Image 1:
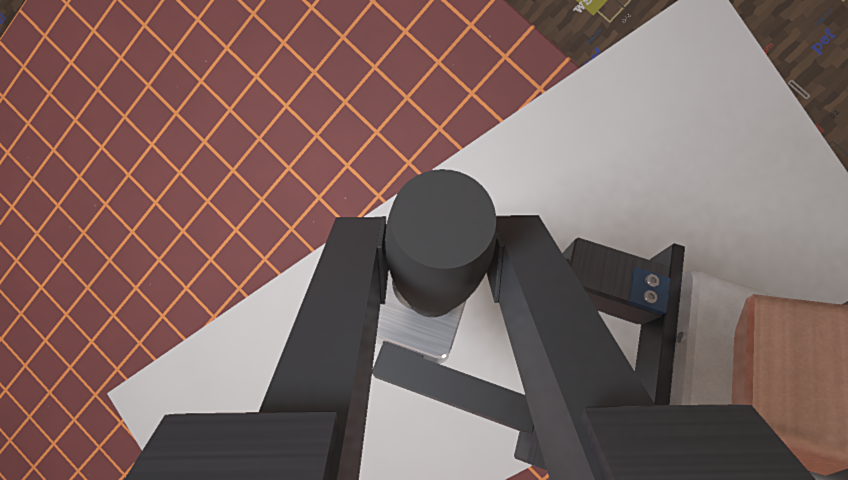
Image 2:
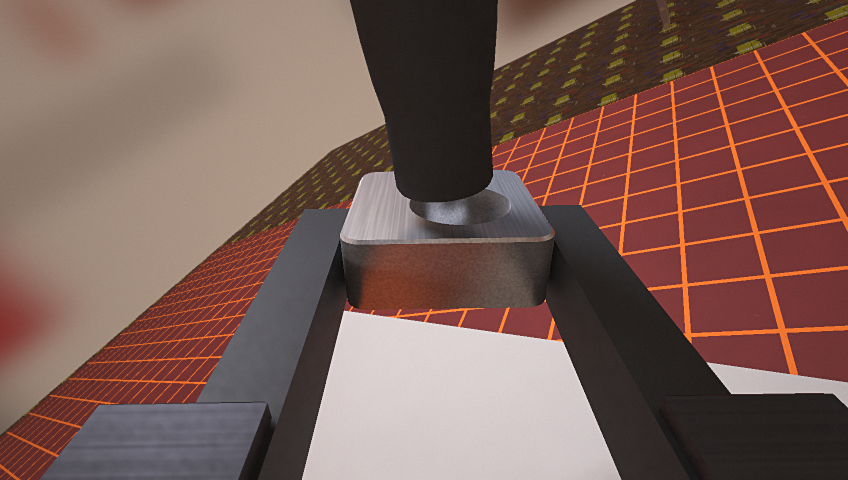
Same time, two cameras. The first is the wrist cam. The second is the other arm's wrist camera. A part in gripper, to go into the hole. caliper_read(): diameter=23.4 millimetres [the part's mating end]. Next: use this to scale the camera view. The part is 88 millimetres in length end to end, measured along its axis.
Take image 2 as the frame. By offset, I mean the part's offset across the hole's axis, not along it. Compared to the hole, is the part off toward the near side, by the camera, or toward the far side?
Toward the near side, 6 mm.
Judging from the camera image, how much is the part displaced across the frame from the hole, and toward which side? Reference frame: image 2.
4 mm toward the left
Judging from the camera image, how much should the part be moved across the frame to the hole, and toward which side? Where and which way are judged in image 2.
4 mm toward the right
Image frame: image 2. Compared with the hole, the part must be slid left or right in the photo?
Right
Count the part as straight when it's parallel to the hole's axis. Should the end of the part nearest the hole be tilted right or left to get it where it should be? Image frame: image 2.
left
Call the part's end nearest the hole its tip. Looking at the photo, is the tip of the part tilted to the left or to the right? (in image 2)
To the right.
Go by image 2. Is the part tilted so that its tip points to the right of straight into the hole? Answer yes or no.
yes
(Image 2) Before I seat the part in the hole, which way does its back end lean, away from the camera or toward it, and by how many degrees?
Toward the camera, by 3 degrees.
